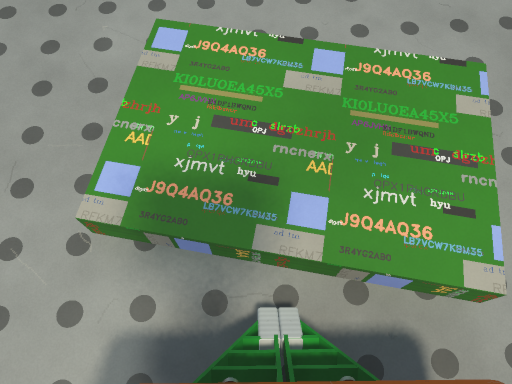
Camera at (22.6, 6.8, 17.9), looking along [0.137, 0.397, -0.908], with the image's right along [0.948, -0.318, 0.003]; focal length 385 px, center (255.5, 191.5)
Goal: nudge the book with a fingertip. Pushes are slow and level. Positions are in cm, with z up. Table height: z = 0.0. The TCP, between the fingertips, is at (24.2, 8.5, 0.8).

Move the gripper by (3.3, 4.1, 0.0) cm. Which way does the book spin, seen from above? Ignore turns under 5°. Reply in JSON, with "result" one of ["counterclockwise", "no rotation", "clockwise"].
{"result": "counterclockwise"}
